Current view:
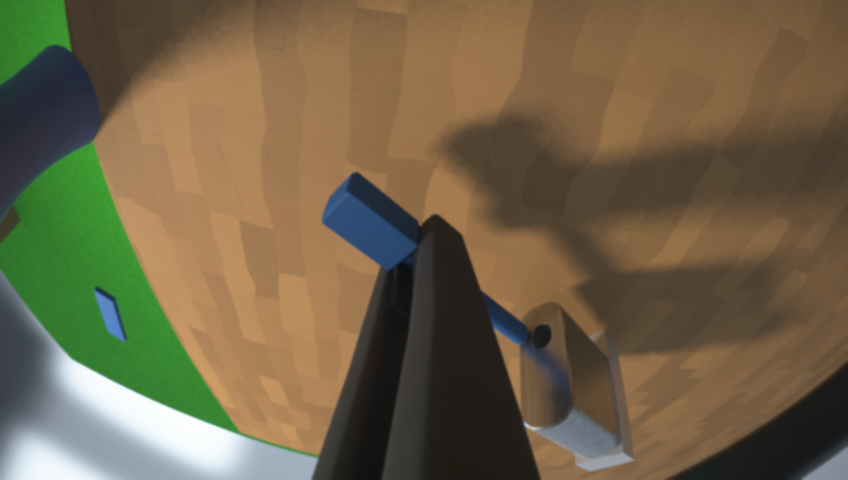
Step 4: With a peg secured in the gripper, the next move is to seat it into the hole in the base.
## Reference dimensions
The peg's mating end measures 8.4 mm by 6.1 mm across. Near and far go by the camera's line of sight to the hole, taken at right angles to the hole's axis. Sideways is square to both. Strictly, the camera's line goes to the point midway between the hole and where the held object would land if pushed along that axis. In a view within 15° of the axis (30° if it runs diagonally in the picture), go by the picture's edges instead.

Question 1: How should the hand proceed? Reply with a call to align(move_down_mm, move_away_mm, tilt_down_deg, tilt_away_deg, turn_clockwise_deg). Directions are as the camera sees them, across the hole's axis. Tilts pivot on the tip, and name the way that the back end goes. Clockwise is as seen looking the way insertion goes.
align(-4.3, -6.3, -3, -1, 9)
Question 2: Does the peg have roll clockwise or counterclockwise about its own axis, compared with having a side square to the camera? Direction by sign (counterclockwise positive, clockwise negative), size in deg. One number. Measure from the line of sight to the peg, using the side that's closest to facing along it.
-30.0
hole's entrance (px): [541, 335]
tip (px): [521, 334]
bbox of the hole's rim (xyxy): [532, 323, 551, 348]
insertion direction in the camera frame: [0.67, 0.60, 0.44]
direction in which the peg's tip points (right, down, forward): [0.71, 0.57, 0.42]
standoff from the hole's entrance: 1.2 mm
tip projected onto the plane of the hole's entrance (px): [523, 336]
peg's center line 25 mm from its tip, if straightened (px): [478, 297]
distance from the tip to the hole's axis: 7.7 mm
